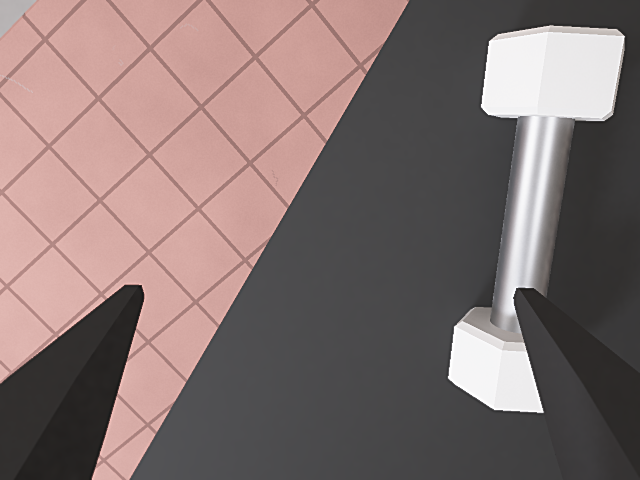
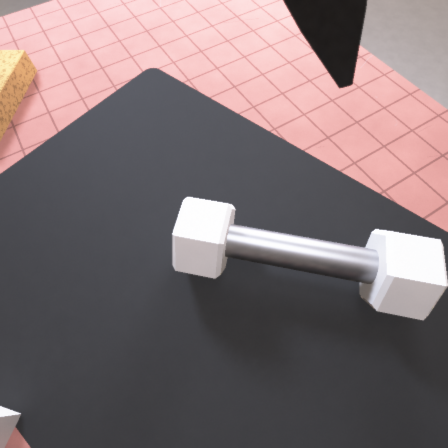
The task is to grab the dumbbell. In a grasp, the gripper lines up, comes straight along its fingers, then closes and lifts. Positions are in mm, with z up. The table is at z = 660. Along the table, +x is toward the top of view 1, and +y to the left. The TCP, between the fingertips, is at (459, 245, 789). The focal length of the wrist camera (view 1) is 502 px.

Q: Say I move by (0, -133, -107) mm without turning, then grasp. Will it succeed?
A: Yes.

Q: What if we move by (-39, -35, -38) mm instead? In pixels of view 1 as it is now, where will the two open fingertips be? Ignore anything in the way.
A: (283, 358) and (564, 361)

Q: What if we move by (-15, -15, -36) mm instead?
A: (225, 296) and (517, 299)

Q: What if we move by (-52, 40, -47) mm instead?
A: (94, 377) and (356, 380)

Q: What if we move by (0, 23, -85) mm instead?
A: (160, 229) and (392, 230)
